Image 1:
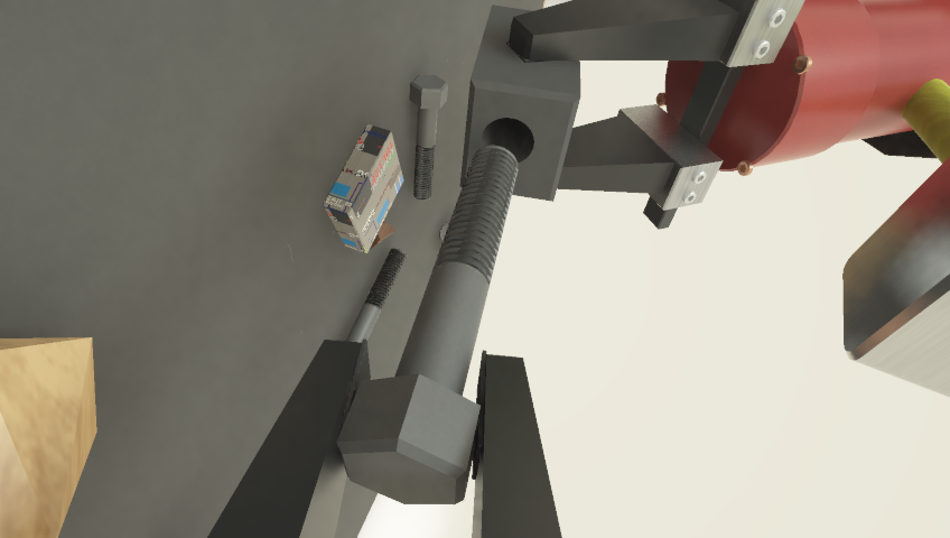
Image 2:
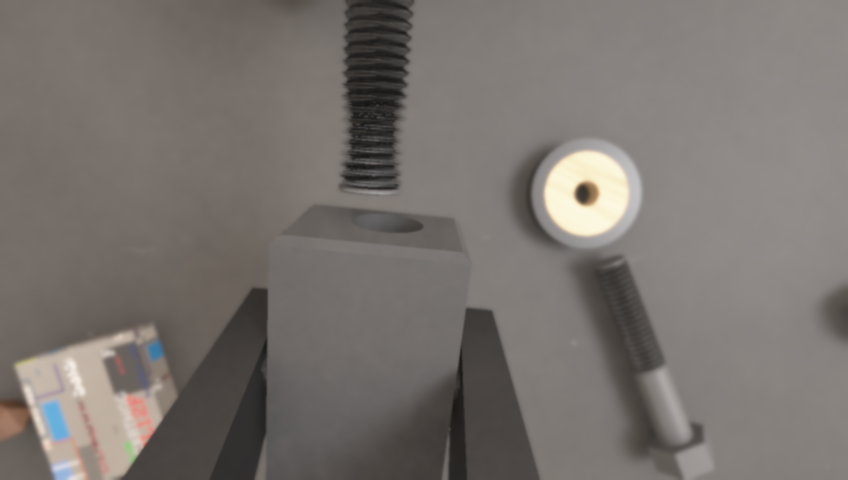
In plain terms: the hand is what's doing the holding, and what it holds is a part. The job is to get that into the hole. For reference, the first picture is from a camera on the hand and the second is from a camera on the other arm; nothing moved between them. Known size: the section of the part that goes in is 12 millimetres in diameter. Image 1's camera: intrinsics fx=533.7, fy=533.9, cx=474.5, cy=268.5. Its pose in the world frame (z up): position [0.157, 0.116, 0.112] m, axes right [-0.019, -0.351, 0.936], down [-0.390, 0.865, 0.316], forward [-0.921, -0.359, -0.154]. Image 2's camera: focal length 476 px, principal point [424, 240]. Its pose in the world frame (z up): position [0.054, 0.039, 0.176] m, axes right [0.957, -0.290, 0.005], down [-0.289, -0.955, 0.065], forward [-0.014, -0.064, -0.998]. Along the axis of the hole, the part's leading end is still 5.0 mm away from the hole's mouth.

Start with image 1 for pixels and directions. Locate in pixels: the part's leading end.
[495, 164]
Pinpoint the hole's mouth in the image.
[507, 142]
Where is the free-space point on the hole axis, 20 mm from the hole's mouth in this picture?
[500, 189]
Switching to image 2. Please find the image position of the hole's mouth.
[387, 223]
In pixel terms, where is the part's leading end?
[369, 191]
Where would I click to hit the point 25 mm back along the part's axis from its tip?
[377, 47]
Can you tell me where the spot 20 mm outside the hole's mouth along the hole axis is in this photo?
[397, 109]
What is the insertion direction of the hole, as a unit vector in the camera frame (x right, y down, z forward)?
[-0.10, 0.96, 0.27]
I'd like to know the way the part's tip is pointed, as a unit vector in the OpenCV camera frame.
[-0.08, 0.98, 0.21]
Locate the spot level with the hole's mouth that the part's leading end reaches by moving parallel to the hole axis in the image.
[367, 218]
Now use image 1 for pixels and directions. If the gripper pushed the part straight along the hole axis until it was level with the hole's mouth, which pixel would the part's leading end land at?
[497, 153]
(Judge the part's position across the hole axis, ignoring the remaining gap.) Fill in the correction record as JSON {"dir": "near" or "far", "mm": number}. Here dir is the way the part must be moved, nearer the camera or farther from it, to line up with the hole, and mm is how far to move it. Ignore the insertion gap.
{"dir": "near", "mm": 3.8}
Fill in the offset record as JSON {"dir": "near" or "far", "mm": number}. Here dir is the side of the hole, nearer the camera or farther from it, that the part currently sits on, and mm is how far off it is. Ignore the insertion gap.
{"dir": "far", "mm": 3.8}
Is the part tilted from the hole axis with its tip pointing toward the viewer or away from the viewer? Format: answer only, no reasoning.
Toward
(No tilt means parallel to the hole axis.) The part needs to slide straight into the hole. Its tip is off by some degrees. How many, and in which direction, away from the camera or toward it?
1.5 degrees, toward the camera.
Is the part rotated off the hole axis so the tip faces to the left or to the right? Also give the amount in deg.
Right, 4.1°
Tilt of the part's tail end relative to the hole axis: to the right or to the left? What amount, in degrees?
Left, 4.1°
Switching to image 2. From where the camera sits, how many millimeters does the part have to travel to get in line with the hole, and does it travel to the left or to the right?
3.6 mm, to the right
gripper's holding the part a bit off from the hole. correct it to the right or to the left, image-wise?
to the right
